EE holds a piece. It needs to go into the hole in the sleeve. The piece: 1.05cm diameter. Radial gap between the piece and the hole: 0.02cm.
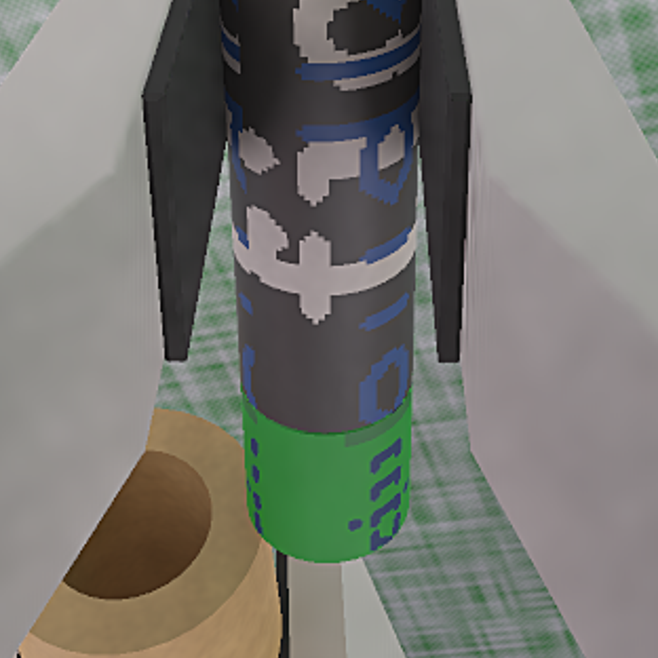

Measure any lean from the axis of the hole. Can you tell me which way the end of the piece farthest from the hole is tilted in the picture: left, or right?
Right
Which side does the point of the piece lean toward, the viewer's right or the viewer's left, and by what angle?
The viewer's left, 4.5°
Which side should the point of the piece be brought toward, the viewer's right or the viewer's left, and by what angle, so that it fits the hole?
The viewer's right, 4.5°
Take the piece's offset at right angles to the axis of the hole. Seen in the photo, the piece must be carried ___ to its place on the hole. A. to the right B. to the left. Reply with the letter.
B
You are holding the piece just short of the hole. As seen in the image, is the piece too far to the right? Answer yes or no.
Yes
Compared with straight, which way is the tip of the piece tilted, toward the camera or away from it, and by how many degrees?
Toward the camera, 8.3°
